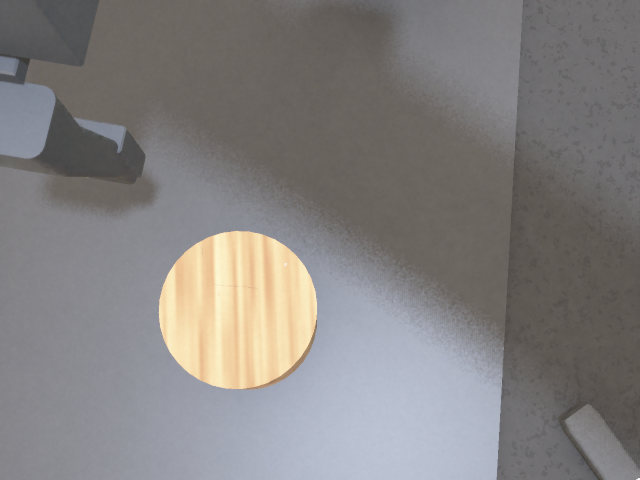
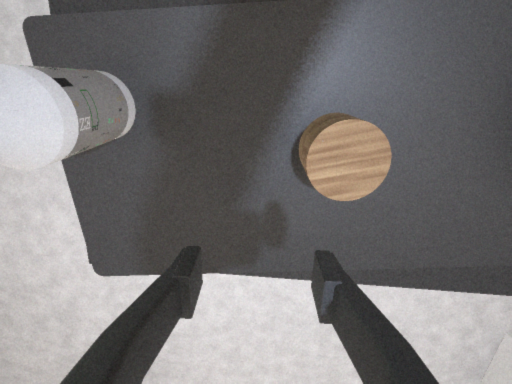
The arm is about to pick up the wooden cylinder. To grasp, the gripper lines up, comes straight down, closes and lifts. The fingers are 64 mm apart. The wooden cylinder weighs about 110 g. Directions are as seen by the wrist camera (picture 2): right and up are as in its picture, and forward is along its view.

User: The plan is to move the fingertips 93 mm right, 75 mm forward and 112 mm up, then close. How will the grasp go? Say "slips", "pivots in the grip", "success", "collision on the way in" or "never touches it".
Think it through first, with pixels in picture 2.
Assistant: Open fingertips: (329, 109) and (405, 111)
Their height above the table: 23 mm
Way in: a finger hits the wooden cylinder at (324, 129).
Answer: collision on the way in

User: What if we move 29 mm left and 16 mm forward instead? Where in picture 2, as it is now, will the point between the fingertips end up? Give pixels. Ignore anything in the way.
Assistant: (211, 260)

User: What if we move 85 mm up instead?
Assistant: (257, 120)

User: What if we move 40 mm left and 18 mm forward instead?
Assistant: (195, 260)

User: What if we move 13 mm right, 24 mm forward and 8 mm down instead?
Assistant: (276, 269)

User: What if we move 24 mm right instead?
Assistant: (298, 267)

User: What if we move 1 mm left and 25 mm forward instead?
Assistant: (255, 257)

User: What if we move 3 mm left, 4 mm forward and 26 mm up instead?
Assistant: (252, 221)

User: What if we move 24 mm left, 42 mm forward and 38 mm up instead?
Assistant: (223, 199)
